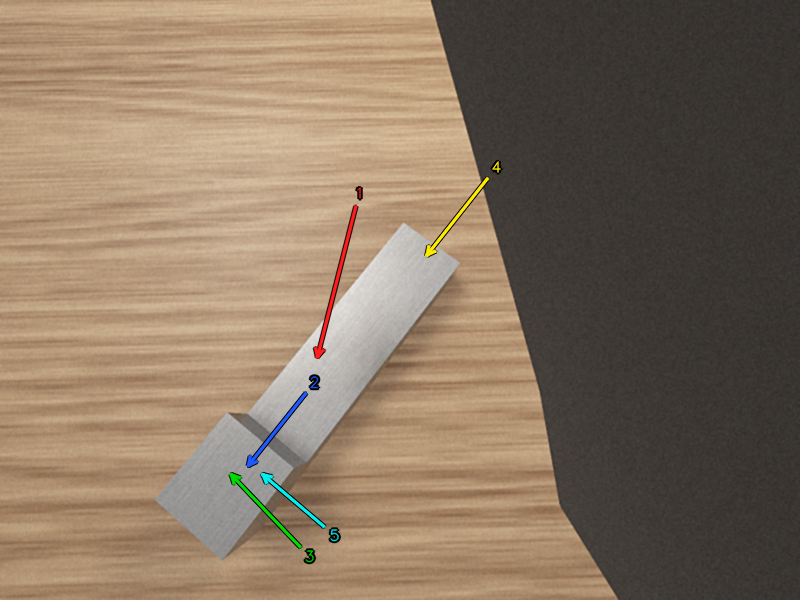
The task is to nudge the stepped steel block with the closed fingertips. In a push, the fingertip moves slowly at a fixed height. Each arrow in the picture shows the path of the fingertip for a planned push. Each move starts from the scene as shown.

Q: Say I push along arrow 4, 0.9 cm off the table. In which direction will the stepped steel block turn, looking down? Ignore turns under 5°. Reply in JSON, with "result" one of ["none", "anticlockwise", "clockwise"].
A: {"result": "none"}

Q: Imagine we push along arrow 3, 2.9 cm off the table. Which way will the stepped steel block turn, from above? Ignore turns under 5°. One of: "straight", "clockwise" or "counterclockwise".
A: clockwise

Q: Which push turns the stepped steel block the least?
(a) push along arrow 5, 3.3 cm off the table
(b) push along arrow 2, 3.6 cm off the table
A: (b)
